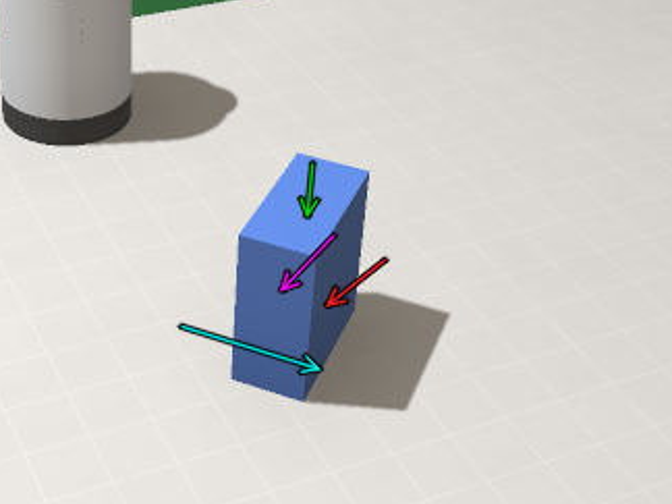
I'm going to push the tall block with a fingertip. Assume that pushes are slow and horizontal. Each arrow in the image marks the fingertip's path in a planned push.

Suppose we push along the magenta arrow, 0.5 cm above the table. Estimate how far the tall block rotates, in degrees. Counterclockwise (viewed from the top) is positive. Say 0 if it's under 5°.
22
